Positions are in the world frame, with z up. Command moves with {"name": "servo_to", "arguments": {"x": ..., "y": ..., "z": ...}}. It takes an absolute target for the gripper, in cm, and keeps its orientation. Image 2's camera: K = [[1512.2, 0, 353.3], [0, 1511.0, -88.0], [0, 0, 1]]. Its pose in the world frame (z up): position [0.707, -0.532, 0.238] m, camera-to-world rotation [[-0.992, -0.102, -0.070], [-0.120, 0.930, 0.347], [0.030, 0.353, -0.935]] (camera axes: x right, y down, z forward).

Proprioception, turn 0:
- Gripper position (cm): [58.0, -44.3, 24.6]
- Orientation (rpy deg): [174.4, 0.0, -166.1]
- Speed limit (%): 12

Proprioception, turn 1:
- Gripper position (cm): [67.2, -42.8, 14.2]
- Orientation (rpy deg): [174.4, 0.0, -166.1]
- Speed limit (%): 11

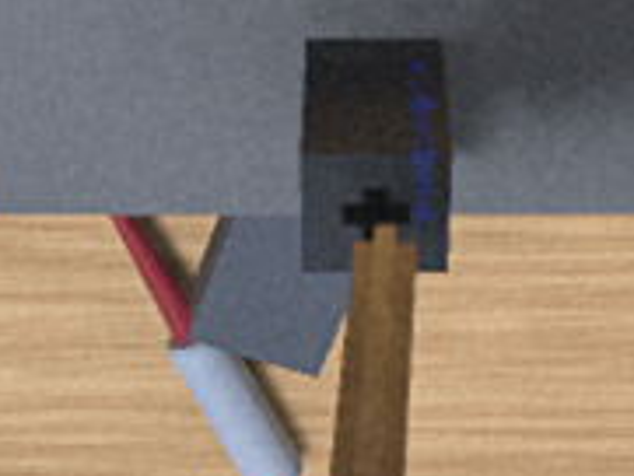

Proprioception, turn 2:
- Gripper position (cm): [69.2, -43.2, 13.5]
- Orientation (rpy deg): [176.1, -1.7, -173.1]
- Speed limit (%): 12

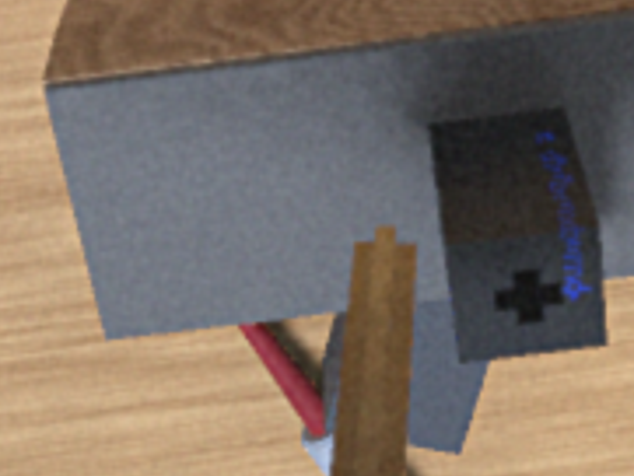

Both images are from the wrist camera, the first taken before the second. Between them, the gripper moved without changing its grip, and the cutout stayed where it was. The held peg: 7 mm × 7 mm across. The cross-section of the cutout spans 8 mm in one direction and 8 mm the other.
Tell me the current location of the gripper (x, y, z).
[69.2, -43.2, 13.5]
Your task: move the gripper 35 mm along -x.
{"name": "servo_to", "arguments": {"x": 65.7, "y": -43.2, "z": 13.5}}
